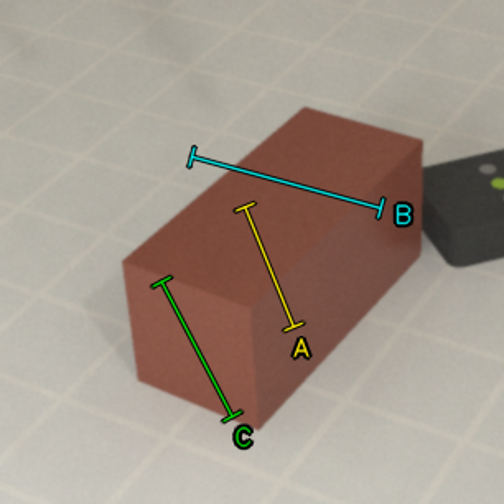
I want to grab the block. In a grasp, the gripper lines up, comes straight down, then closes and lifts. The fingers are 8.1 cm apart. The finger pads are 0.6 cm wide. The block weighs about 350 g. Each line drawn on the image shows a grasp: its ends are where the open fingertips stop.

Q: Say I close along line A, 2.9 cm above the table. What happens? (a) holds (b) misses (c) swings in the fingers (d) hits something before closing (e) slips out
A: d
